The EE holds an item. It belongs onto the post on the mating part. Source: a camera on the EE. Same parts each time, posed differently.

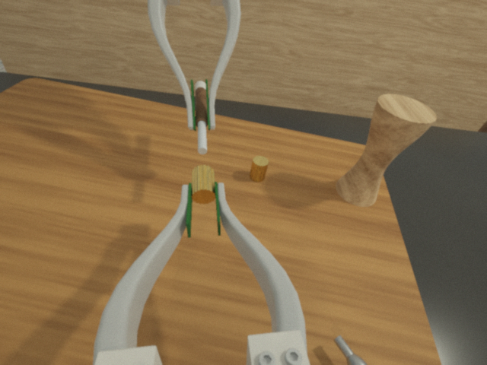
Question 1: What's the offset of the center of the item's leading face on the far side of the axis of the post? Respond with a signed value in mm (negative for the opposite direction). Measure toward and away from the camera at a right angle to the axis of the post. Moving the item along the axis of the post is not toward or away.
0.0
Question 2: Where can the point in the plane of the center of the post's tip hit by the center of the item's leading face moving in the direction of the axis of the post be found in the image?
[202, 151]
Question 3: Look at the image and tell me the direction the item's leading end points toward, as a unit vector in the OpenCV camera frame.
[-0.10, -0.76, 0.64]

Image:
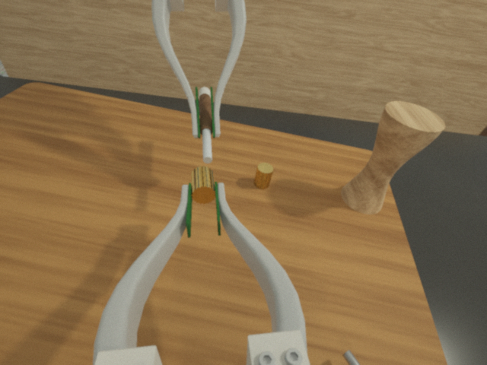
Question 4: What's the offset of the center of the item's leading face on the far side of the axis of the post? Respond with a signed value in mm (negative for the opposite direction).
0.4
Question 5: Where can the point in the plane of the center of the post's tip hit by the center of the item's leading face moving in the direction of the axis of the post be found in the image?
[202, 160]
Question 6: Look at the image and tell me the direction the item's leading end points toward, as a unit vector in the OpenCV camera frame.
[-0.14, -0.65, 0.75]

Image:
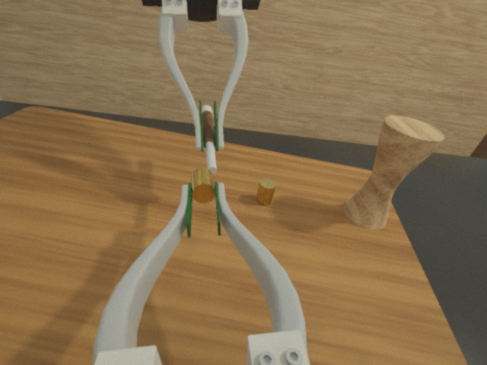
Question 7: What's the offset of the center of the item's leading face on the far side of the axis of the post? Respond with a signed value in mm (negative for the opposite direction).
0.6
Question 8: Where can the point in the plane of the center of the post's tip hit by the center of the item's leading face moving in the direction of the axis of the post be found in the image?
[201, 172]
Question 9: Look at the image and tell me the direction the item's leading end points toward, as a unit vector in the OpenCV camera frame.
[-0.17, -0.53, 0.83]

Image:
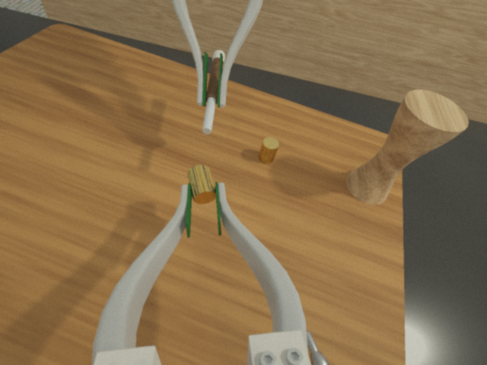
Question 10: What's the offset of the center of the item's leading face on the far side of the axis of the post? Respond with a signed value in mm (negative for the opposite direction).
5.3
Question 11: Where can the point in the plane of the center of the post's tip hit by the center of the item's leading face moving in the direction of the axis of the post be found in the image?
[204, 136]
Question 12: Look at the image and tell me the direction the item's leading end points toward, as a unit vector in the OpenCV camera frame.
[-0.28, -0.81, 0.51]

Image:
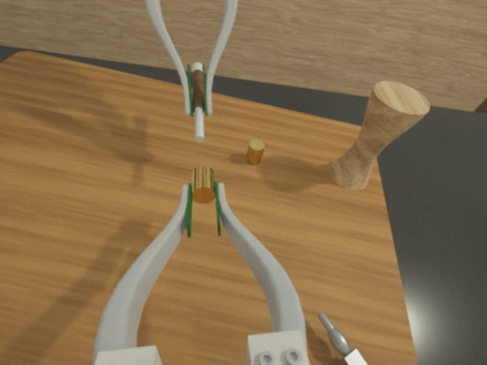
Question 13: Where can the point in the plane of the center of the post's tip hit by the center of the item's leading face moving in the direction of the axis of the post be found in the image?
[202, 139]
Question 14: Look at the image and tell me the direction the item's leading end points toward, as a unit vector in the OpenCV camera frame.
[-0.10, -0.67, 0.73]

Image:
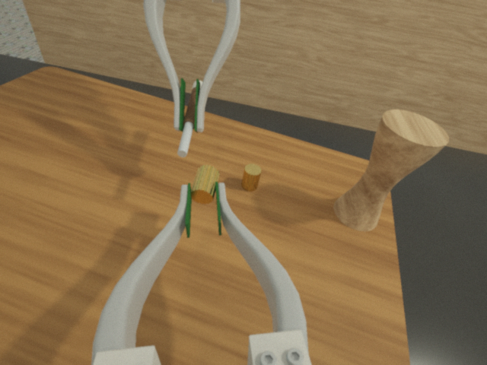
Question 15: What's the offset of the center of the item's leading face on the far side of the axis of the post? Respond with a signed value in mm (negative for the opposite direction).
1.2
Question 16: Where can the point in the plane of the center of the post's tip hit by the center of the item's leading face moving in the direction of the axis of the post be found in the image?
[210, 161]
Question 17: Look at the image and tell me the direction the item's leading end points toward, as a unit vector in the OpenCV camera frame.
[0.14, -0.76, 0.63]

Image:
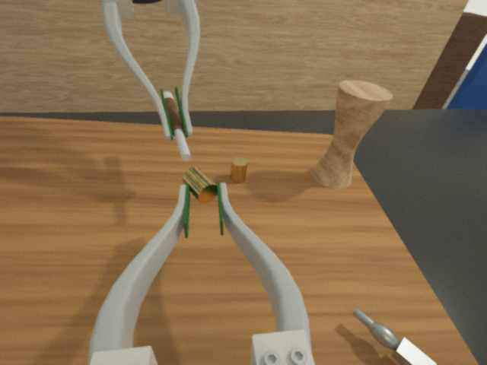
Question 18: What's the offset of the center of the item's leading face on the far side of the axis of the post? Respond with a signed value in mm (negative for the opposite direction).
2.2
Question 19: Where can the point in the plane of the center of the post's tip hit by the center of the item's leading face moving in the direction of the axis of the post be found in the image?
[186, 159]
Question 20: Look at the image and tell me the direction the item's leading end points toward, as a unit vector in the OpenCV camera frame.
[-0.59, -0.54, 0.60]

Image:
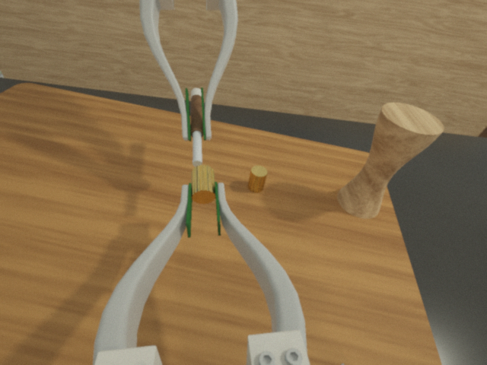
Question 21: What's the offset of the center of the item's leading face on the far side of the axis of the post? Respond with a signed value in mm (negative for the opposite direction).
0.5
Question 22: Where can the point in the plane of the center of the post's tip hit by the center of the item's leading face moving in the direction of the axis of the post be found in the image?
[202, 164]
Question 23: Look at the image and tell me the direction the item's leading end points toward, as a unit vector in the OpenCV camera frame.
[-0.11, -0.78, 0.61]
